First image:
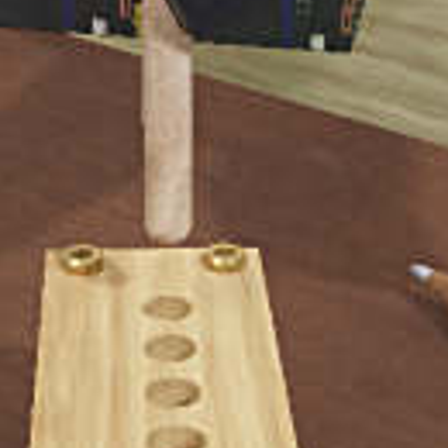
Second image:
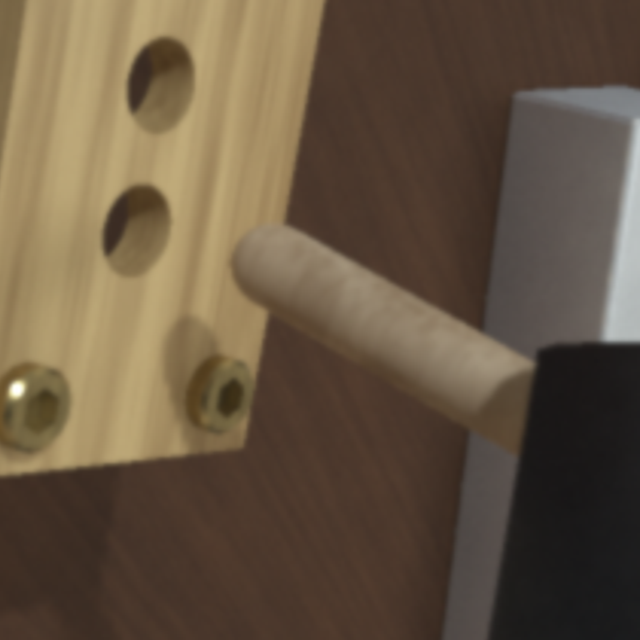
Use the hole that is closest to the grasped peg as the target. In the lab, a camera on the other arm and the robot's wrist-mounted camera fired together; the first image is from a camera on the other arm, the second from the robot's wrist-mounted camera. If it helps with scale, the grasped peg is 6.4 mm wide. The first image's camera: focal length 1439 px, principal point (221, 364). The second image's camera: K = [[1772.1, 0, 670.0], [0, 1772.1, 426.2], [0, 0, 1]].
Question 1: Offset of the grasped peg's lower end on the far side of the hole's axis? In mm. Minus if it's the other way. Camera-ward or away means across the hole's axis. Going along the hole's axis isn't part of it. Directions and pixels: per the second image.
-0.3

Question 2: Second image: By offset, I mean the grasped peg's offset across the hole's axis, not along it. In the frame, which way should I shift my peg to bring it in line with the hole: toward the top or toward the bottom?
bottom

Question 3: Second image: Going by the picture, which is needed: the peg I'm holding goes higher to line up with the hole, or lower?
lower

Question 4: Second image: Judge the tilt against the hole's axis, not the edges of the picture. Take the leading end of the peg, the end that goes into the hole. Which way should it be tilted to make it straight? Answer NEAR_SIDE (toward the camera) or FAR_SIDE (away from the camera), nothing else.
FAR_SIDE

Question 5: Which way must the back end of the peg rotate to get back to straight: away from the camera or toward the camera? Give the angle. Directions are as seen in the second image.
Toward the camera, 2°

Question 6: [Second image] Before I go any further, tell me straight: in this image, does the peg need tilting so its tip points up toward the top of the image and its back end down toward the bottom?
No

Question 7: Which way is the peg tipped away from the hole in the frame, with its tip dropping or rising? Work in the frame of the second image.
rising
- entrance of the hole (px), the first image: (167, 308)
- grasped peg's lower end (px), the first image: (168, 244)
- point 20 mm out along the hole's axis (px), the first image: (167, 178)
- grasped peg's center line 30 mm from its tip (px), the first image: (166, 23)
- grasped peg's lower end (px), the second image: (243, 248)
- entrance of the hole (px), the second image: (137, 231)
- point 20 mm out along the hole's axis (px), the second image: (340, 291)
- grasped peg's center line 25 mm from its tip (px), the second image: (499, 395)
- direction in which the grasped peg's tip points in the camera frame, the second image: [-0.81, -0.45, 0.36]
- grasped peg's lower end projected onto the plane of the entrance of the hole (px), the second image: (138, 217)
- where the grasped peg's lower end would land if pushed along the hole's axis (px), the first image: (168, 311)

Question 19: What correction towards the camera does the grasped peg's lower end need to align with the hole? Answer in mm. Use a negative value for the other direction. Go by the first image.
-1.0
